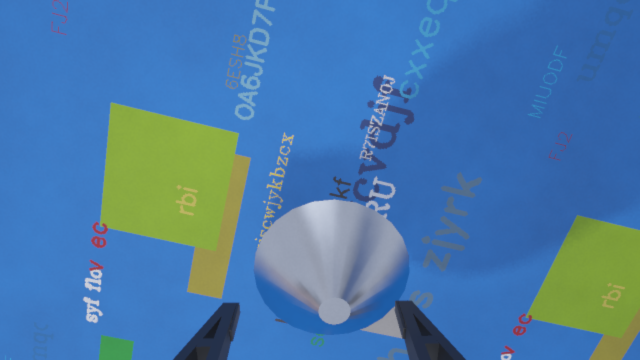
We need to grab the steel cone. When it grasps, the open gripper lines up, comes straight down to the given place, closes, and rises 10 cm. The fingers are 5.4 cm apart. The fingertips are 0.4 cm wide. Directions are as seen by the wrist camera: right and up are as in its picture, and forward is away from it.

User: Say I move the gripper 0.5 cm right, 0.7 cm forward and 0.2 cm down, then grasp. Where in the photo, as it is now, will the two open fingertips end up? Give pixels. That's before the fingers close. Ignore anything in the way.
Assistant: (256, 308) and (404, 306)

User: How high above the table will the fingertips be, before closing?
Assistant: 1.6 cm

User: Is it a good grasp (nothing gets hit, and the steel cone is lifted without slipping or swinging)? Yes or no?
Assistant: No

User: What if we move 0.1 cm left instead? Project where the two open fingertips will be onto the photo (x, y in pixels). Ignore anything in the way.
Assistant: (236, 307) and (390, 305)

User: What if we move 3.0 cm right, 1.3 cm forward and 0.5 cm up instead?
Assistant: (324, 283) and (467, 282)

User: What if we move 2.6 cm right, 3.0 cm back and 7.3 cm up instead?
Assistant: (314, 77) and (507, 75)

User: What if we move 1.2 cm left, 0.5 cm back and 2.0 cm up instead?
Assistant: (202, 253) and (362, 251)
